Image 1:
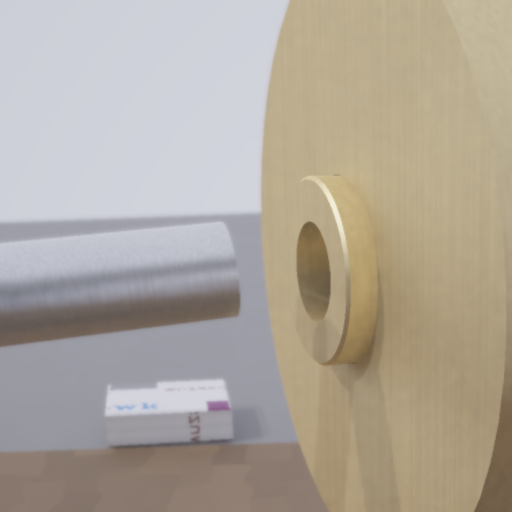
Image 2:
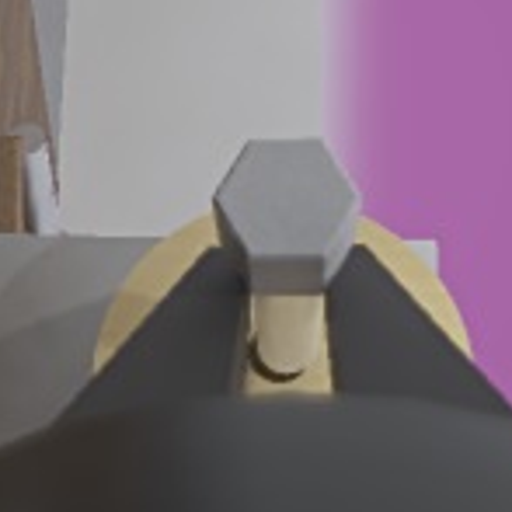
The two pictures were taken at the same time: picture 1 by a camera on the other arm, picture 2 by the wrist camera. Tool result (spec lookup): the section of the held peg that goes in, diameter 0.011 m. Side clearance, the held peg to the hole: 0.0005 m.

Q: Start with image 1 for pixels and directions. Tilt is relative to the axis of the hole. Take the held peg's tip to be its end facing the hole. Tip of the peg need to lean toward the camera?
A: No
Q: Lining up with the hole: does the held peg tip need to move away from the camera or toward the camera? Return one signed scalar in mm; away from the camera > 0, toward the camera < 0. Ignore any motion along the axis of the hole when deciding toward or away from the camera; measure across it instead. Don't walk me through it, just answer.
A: 0
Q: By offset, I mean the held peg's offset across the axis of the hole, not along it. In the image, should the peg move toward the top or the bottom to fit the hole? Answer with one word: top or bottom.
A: bottom
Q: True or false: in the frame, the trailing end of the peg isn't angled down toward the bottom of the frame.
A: False
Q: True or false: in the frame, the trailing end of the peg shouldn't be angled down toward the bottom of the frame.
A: True
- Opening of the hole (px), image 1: (312, 272)
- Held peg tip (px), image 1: (229, 269)
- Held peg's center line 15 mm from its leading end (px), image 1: (91, 285)
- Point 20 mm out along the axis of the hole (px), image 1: (140, 281)
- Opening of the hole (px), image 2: (279, 351)
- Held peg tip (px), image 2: (287, 344)
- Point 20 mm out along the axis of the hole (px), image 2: (287, 334)
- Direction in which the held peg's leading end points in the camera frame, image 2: [0.02, 0.43, 0.90]
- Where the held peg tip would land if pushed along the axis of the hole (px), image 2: (283, 352)
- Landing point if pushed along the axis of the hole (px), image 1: (313, 265)
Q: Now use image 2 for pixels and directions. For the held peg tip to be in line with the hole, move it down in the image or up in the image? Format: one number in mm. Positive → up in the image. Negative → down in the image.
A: 0
